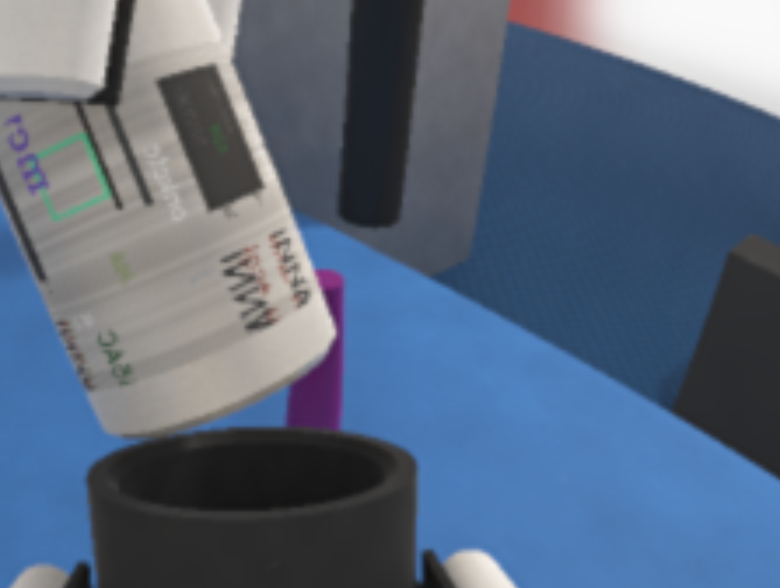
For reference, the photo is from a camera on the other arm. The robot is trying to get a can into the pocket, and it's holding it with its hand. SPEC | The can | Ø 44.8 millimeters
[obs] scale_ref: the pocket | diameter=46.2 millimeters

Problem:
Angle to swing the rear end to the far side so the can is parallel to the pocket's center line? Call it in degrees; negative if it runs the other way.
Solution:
5
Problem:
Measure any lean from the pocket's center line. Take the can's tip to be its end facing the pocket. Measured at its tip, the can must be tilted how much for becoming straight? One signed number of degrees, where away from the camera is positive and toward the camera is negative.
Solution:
-5°
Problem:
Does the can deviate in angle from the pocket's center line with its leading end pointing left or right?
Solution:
right
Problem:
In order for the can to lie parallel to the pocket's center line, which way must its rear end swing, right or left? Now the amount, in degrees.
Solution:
20 degrees right
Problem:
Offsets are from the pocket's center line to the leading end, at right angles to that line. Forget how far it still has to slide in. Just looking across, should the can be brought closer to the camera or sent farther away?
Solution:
closer
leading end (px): [221, 384]
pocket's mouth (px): [251, 464]
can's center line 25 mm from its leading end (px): [166, 255]
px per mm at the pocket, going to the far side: 1.6
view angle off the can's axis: 76 degrees
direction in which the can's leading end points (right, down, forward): [0.36, 0.88, 0.32]
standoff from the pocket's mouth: 13 mm
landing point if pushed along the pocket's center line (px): [224, 453]
